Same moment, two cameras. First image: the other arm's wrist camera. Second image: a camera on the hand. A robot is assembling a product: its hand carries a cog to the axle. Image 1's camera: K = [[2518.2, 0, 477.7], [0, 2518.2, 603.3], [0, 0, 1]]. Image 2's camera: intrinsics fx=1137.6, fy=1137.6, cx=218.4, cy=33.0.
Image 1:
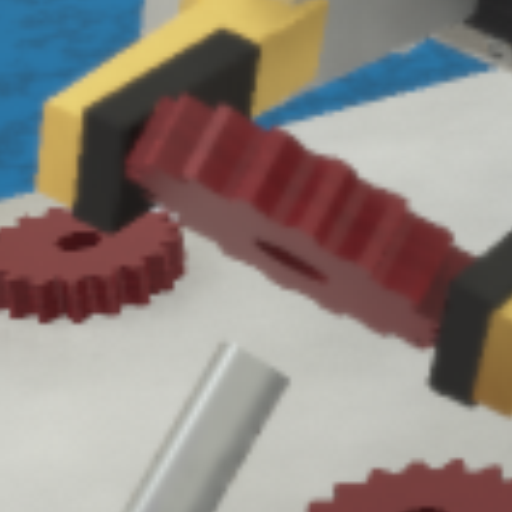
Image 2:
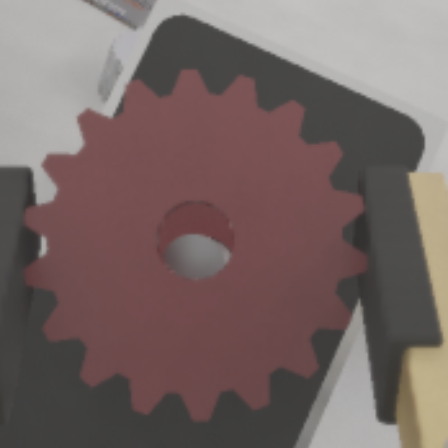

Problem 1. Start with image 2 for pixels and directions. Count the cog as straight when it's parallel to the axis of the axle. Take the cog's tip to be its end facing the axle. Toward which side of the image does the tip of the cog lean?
Left
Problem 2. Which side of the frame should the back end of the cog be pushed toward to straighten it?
Left
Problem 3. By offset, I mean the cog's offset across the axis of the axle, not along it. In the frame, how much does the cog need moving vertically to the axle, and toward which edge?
3.5 mm, toward the bottom edge
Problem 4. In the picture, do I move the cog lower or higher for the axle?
Move it lower in the picture.
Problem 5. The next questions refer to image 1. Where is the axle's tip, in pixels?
(255, 361)
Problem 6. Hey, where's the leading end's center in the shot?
(290, 261)
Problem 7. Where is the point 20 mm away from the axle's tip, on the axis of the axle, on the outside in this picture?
(339, 216)
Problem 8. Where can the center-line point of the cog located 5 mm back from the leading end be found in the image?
(311, 224)
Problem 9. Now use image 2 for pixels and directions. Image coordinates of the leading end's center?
(196, 241)
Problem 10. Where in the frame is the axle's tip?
(192, 266)
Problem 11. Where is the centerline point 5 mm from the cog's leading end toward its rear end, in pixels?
(195, 240)
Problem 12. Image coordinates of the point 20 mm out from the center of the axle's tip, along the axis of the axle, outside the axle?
(185, 268)
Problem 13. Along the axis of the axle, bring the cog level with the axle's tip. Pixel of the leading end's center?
(200, 242)
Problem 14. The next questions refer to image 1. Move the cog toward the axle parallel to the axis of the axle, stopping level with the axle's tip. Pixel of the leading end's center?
(239, 349)
